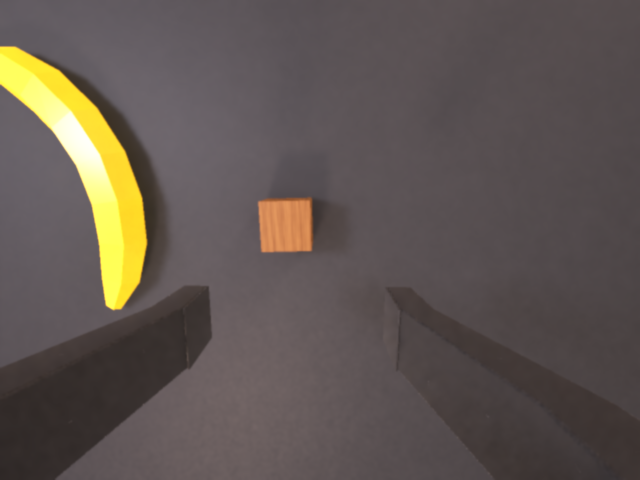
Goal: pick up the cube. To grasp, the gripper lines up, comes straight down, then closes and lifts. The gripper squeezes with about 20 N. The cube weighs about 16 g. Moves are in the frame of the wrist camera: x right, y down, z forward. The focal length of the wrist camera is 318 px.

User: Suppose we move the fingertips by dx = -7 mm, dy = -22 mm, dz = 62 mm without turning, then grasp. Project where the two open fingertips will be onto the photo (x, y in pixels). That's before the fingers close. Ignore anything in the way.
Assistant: [234, 252] and [352, 253]

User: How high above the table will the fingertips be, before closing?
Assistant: 24 mm

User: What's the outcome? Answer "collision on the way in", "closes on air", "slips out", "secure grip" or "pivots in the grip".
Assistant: secure grip
